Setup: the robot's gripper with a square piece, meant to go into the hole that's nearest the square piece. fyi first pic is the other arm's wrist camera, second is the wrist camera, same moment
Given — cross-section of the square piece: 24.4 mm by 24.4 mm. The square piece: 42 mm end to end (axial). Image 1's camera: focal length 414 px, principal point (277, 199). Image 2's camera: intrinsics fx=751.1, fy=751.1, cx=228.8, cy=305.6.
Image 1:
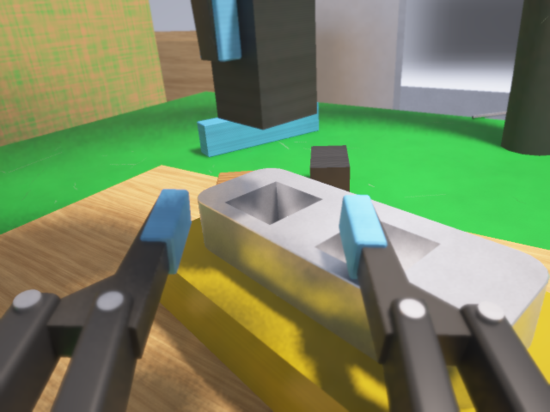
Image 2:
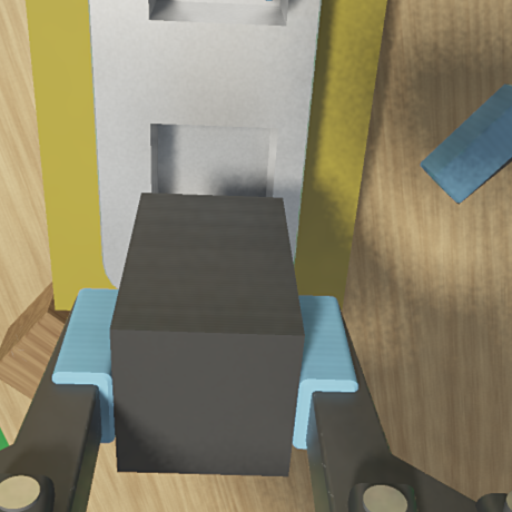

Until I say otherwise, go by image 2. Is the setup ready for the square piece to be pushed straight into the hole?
Yes. It's lined up and straight, so guide it straight in.
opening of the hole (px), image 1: (273, 200)
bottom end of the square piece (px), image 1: (267, 116)
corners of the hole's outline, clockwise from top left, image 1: (224, 202), (276, 181), (323, 199), (270, 225)
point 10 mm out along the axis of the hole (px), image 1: (271, 176)
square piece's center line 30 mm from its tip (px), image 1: (260, 21)
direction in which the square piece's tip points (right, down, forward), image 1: [0.06, 0.90, 0.43]
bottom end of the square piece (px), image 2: (210, 257)
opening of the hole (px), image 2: (212, 185)
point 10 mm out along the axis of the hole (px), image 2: (211, 204)
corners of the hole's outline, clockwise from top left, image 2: (150, 123), (278, 128), (269, 242), (151, 238)
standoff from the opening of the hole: 32.6 mm
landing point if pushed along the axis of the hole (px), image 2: (212, 185)
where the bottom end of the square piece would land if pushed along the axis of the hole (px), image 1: (273, 200)
